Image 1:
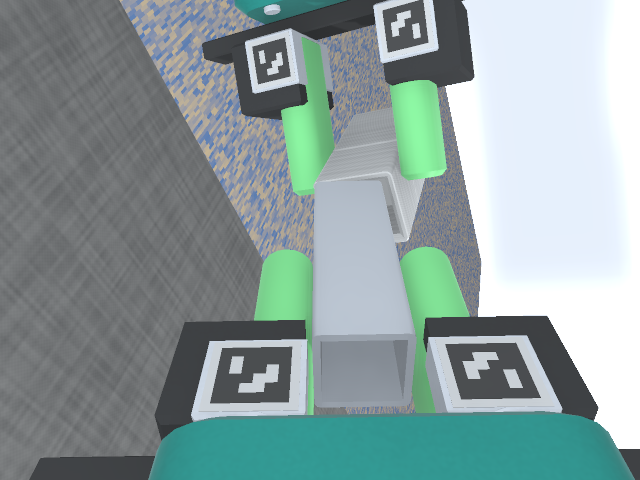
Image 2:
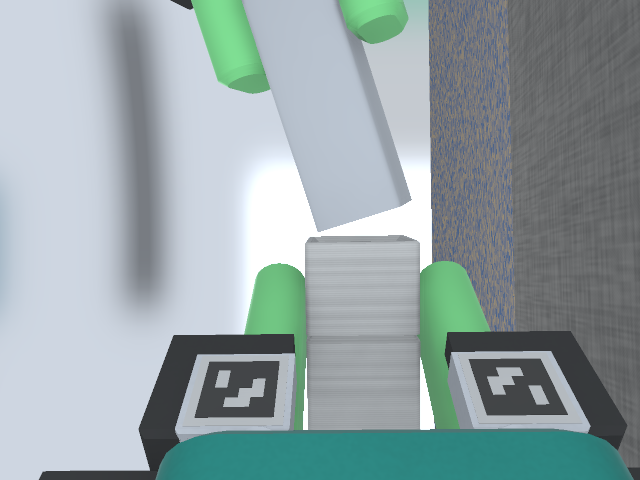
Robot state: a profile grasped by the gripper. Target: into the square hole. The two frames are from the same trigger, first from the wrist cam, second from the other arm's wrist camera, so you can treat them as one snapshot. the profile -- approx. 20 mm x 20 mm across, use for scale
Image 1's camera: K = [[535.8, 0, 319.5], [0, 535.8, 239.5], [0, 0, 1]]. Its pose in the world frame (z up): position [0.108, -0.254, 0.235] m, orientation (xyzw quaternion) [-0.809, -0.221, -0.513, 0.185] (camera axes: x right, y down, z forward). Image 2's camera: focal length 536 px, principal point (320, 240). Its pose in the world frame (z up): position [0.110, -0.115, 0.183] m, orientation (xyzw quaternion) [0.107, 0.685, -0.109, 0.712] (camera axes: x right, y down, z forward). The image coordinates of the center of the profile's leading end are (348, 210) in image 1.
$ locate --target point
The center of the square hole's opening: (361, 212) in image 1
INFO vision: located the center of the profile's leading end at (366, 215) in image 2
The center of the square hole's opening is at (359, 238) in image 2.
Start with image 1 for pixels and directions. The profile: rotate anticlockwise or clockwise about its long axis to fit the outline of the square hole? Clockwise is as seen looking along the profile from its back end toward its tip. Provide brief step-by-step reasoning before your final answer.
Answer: Across its tip, its midline runs from (315, 211) to (380, 209)
Matched to the square hole, that would run from (316, 219) to (379, 201)
So it's rolled about 16° clockwise
Final answer: anticlockwise
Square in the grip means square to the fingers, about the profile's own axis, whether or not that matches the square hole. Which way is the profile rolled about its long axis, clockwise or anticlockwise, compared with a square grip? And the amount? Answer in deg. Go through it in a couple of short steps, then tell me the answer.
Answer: Across its tip, its midline runs from (315, 211) to (380, 209)
Square in the fingers, that would run from (315, 211) to (380, 209)
So it's rolled about 0°
Final answer: 0°
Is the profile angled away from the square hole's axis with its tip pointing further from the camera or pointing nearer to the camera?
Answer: further
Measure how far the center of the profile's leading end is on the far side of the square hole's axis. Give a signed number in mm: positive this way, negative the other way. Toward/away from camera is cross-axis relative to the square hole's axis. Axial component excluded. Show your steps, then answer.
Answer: Image 1: tip at (348, 210), square hole at (361, 212)
Image 2: tip at (366, 215), square hole at (359, 238)
Let g be the gap along the axis, d the offset away from image 1's camera, and s the offset to the right in image 1
s ≈ -4.0 mm
In image 1 it looks 0.9 mm out along the axis: 0.58 g + 0.81 d + 0.02 s = 0.9
In image 2 it looks 5.4 mm out along the axis: 1.0 g + 0.05 d + 0.03 s = 5.4
Solving: g = 5.7 mm, d = -2.8 mm
Final answer: -2.8
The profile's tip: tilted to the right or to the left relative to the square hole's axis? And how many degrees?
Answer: 14° left
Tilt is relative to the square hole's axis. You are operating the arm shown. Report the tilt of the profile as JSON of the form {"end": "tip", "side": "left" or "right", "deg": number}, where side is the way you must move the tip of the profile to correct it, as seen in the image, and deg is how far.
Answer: {"end": "tip", "side": "right", "deg": 14}
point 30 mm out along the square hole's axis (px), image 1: (336, 271)
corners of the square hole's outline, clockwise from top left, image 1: (322, 189), (383, 180), (399, 235), (340, 241)
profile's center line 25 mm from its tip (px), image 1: (352, 255)
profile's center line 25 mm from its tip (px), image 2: (334, 113)
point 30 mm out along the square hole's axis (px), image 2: (357, 114)
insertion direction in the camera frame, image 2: [0.02, 1.00, 0.06]
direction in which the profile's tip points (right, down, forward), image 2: [0.31, 0.95, 0.05]
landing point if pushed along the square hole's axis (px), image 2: (367, 239)
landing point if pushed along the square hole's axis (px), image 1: (352, 200)
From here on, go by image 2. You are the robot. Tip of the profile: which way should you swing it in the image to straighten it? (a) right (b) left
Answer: b
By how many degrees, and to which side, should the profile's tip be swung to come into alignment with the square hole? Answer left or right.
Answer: 17 degrees, left
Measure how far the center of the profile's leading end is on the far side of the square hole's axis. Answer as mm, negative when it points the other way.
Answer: -4.5
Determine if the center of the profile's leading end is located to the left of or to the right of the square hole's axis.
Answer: right
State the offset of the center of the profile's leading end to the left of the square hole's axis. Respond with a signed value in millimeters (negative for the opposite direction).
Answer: -1.8
